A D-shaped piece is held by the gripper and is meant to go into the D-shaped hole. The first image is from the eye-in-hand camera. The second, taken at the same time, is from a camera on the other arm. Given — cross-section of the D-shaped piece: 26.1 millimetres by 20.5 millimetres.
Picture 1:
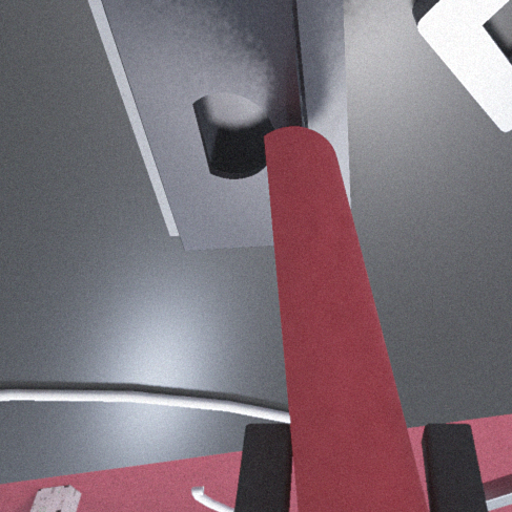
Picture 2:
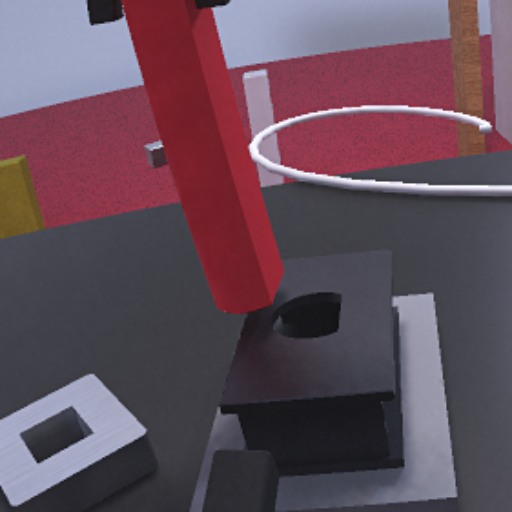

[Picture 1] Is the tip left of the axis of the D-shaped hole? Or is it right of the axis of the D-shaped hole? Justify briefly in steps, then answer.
Tip at x=293, y=166, D-shaped hole at x=228, y=138
Gap along the axis ≈ 5.3 mm
Pushed straight in, it lands at x=293, y=157
Its miss has a component of 66.6 px right
Scale that way ≈ 3.47 px/mm
Offset = 66.6 / 3.47 = 19.2 mm
Final answer: Right
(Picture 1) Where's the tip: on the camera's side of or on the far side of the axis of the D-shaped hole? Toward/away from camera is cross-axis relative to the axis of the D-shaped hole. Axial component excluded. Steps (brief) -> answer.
Picture 1: tip at x=293, y=166, D-shaped hole at x=228, y=138
Picture 2: tip at x=256, y=293, D-shaped hole at x=314, y=314
Let g be the gap along the axis, d the offset away from picture 1's camera, and s the offset to the right in picture 1
s ≈ 19.2 mm
In picture 1 it looks 2.7 mm out along the axis: 0.5 g + 0.86 d - 0.1 s = 2.7
In picture 2 it looks 9.6 mm out along the axis: 0.87 g + 0.45 d + 0.21 s = 9.6
Solving: g = 5.2 mm, d = 2.4 mm
Final answer: Far side
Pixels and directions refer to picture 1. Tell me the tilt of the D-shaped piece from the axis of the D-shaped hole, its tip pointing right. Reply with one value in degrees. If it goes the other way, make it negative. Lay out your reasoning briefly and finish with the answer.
Tip at x=293, y=166
50 mm back along its center line: x=311, y=286
If it were straight, that would be at x=288, y=285
The difference has a component of 22.8 px right
At about 4.38 px/mm, that's 22.8 / 4.38 = 5.2 mm
Its tail end leans asin(5.2 / 50) = 6° that way, so its tip points left
Final answer: -6
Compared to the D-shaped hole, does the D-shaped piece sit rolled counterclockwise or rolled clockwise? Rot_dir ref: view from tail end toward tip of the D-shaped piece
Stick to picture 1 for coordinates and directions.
Clockwise
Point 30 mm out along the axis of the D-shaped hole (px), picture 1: x=216, y=198
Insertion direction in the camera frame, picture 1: [-0.03, -0.73, 0.69]
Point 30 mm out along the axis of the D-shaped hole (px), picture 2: x=298, y=222
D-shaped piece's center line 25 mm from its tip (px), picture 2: x=232, y=219
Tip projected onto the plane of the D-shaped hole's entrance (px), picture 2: x=259, y=308
